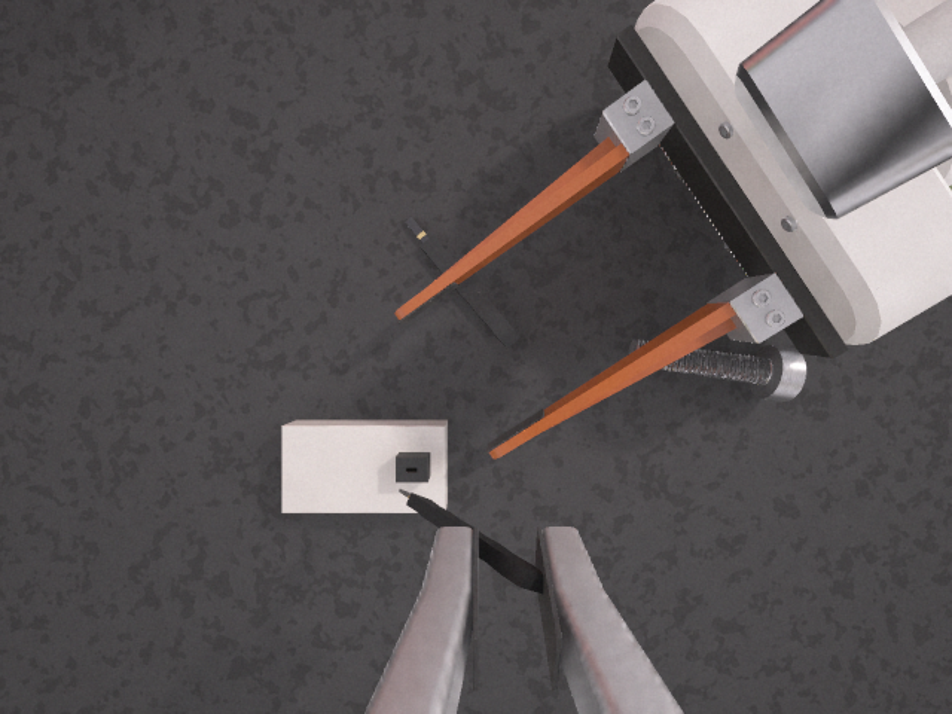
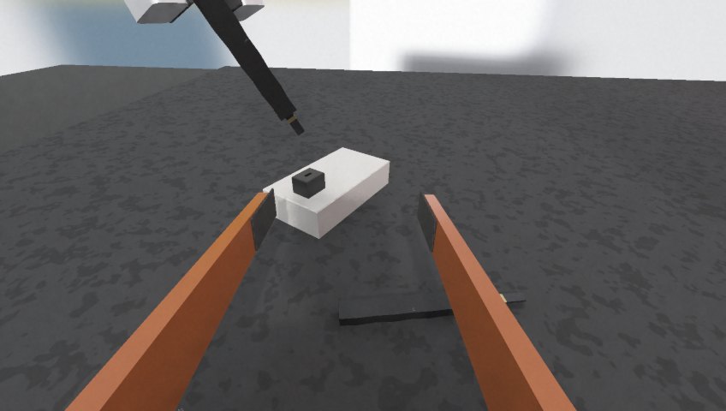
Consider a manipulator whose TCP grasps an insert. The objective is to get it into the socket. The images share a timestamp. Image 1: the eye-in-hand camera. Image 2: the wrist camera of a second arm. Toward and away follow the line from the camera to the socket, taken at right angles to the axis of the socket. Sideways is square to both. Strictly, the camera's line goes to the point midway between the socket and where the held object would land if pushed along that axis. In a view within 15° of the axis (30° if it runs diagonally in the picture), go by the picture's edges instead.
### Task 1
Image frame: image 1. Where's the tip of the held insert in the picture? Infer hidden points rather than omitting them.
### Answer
[403, 491]
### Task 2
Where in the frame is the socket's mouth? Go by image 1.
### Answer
[411, 470]
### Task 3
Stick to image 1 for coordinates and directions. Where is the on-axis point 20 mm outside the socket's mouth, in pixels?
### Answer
[403, 484]
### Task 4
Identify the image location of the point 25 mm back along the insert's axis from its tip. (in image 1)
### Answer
[436, 514]
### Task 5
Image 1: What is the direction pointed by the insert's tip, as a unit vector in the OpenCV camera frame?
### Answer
[-0.54, -0.03, 0.84]
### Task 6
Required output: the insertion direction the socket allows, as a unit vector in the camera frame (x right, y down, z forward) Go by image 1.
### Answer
[0.00, -0.01, 1.00]
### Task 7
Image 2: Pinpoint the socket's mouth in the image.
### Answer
[308, 174]
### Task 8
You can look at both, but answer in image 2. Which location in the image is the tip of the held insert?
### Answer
[301, 133]
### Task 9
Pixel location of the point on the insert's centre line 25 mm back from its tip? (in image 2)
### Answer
[271, 89]
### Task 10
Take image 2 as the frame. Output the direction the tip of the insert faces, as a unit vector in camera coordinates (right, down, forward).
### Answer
[0.29, 0.47, 0.83]
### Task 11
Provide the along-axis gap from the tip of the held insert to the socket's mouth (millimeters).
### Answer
20.6
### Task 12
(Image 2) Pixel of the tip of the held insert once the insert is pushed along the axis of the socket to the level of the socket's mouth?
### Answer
[305, 173]
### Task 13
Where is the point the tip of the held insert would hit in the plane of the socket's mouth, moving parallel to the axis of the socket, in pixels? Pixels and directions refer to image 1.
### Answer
[411, 475]
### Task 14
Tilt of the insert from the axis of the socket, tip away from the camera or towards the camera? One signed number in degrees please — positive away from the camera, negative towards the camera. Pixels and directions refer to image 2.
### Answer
23
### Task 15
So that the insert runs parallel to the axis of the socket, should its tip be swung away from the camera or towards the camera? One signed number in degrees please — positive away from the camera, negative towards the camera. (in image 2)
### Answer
-23
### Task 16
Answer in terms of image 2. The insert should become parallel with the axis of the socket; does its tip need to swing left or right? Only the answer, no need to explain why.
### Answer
left
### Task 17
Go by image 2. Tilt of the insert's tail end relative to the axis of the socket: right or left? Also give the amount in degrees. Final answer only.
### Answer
23° left
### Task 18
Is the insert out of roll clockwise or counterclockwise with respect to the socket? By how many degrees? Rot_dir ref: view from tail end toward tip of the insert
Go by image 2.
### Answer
Hard to tell from this view: probably between 58° clockwise and 22° clockwise. A closer look or another angle would help.
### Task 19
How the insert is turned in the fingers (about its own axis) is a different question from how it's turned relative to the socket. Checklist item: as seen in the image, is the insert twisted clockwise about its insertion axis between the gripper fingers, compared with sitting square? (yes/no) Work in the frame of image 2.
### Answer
Yes
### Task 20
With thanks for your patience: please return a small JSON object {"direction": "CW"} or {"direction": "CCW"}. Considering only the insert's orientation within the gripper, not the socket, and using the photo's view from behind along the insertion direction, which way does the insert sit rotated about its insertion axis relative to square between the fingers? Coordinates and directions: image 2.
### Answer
{"direction": "CW"}
